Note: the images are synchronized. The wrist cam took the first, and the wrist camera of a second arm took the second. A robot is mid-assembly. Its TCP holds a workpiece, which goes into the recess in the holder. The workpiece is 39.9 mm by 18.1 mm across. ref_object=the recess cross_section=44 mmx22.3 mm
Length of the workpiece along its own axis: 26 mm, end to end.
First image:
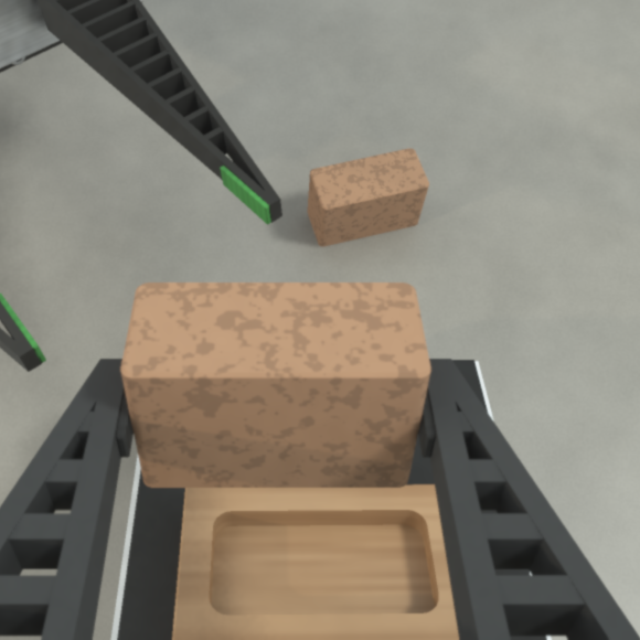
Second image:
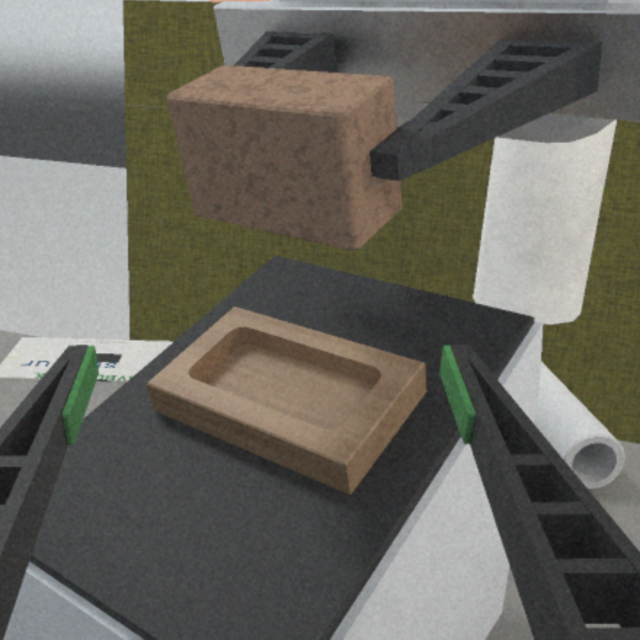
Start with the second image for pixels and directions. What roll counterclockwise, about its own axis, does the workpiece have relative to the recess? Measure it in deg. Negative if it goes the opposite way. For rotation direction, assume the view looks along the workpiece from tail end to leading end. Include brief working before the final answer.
Across its leading end, its midline runs from (221, 197) to (380, 228)
Matched to the recess, that would run from (220, 197) to (380, 228)
So it's rolled about 0°
Answer: 0
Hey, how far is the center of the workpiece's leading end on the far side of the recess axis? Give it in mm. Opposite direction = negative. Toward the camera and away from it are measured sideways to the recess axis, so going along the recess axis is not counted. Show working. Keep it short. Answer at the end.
The second image: leading end at (294, 211), recess at (281, 372)
The first image: leading end at (275, 440), recess at (322, 559)
Let g be the gap along the axis, d the offset away from the second image's camera, and s the offset to the right in the second image
s ≈ 8.9 mm
In the second image it looks 30.8 mm out along the axis: 0.77 g + 0.63 d - 0.02 s = 30.8
In the first image it looks 17.1 mm out along the axis: 0.48 g - 0.59 d - 0.65 s = 17.1
Solving: g = 43.2 mm, d = -3.6 mm
Answer: -3.6
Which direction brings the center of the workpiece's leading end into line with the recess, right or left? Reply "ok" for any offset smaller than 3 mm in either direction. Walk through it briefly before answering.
Leading end at (294, 211), recess at (281, 372)
Gap along the axis ≈ 43.1 mm
Pushed straight in, it lands at (320, 376)
Its miss has a component of 38.2 px right
Scale that way ≈ 4.28 px/mm
Offset = 38.2 / 4.28 = 8.9 mm
Answer: left
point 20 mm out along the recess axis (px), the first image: (326, 504)
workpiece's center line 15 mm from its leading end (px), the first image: (275, 377)
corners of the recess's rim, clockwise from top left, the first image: (213, 511), (424, 509), (441, 613), (207, 615)
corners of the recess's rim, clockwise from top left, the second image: (182, 374), (238, 324), (386, 370), (335, 433)
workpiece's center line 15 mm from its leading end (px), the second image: (283, 141)
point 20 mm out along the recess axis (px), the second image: (267, 303)
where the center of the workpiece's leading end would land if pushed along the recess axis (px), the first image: (275, 574)
